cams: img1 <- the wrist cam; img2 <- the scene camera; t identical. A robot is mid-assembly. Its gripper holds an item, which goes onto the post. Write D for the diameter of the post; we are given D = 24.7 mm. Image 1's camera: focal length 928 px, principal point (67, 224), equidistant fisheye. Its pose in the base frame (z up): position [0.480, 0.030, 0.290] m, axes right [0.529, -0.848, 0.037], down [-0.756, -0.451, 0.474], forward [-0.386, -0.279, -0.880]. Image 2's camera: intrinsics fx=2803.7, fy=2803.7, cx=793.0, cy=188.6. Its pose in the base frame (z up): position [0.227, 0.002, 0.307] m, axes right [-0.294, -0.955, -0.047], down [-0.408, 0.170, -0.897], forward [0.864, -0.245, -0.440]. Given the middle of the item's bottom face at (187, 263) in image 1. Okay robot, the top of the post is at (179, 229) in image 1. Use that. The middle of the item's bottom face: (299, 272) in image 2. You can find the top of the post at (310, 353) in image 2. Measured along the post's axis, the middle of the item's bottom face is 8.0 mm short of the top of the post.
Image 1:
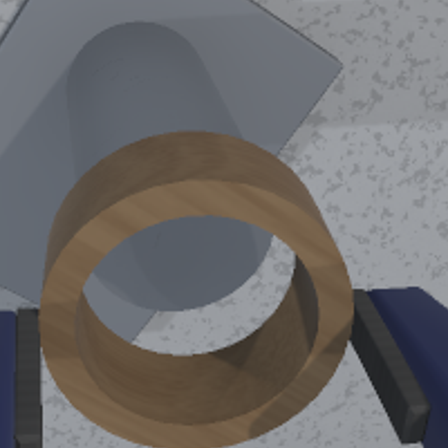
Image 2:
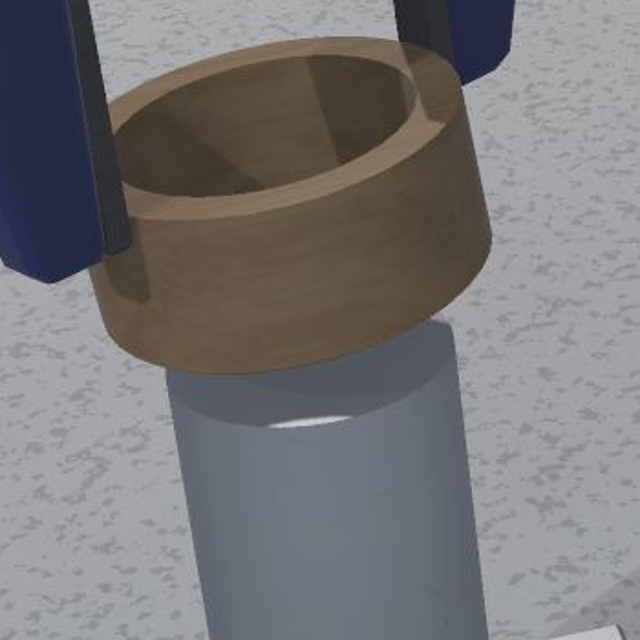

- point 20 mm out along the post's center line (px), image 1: (205, 319)
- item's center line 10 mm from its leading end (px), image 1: (194, 306)
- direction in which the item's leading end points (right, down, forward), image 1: [0.04, -0.43, 0.90]
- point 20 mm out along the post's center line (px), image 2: (281, 143)
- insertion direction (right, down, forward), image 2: [0.05, 0.90, 0.44]
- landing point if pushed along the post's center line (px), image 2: (310, 354)
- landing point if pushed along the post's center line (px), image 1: (177, 230)

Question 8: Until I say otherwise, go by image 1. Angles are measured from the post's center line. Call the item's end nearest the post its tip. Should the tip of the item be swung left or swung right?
It should be swung left.

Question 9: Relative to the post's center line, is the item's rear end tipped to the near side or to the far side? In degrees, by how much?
near side, 4.0°

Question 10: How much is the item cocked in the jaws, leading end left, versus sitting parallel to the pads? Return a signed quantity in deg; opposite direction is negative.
-4.1

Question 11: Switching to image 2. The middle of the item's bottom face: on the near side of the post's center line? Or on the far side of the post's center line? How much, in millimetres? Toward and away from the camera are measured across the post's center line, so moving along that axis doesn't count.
near side, 0.3 mm
